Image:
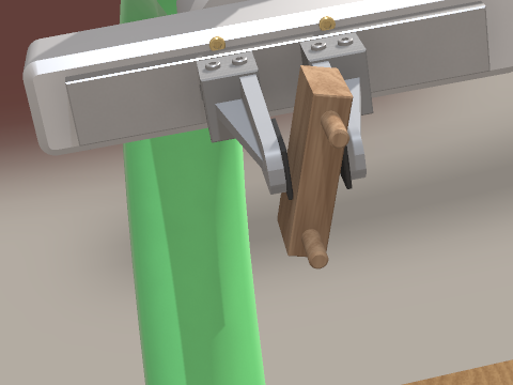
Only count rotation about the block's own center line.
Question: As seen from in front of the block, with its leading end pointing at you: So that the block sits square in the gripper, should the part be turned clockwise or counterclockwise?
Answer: Counterclockwise
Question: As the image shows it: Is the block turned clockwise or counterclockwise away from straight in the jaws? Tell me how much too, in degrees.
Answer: 15.8° clockwise
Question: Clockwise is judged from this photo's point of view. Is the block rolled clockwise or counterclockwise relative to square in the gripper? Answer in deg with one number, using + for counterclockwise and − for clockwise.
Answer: -15.8
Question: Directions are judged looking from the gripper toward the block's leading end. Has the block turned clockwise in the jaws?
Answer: No
